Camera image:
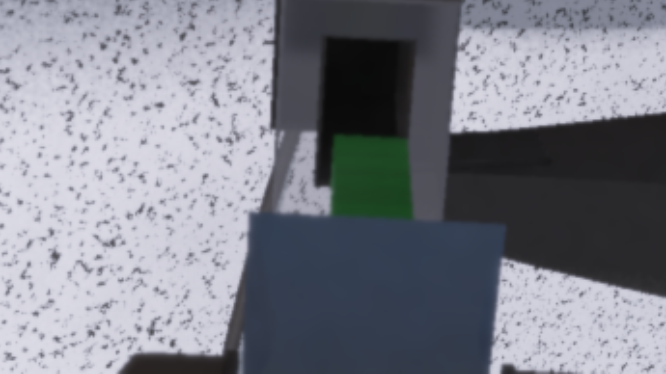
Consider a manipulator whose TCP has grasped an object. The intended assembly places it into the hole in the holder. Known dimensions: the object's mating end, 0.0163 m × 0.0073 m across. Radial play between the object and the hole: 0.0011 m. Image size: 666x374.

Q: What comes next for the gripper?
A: It's lined up and straight, so slide it straight in.
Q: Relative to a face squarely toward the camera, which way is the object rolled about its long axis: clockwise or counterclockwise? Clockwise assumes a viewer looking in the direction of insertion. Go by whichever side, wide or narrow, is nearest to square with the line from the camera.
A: Clockwise
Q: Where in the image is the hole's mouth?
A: (364, 114)
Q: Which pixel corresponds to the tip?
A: (366, 203)
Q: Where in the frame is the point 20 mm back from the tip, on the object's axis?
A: (367, 336)
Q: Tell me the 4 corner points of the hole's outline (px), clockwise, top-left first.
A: (326, 38), (411, 43), (400, 187), (318, 182)
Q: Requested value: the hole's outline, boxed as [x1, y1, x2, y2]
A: [318, 38, 411, 187]
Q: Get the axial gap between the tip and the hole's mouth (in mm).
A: 17.8 mm
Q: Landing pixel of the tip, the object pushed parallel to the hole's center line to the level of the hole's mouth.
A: (364, 114)
